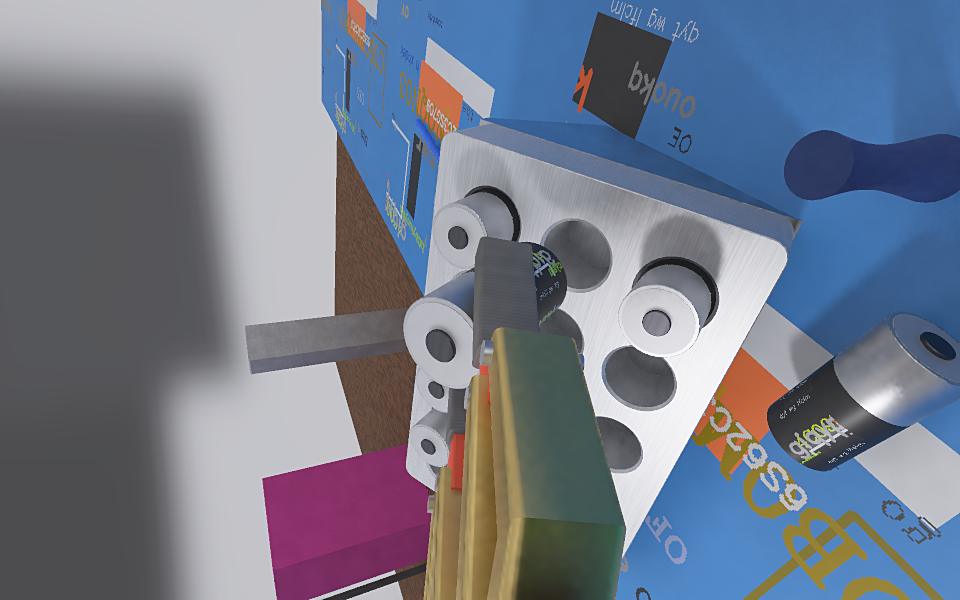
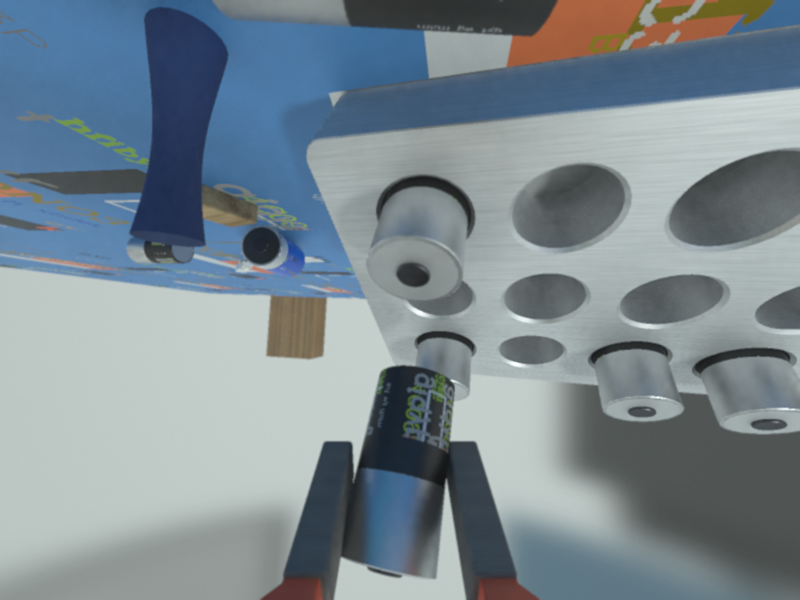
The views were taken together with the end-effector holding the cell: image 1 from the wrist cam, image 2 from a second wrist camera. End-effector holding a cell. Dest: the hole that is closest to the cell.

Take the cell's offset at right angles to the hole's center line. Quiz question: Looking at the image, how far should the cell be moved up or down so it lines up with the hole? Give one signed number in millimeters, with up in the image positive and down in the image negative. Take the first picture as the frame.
-3 mm

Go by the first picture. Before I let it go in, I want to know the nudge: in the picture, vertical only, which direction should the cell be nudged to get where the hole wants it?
Down

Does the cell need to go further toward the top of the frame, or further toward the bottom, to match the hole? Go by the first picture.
Further toward the bottom

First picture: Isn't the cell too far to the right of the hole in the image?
No

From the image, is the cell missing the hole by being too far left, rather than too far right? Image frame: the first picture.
Yes
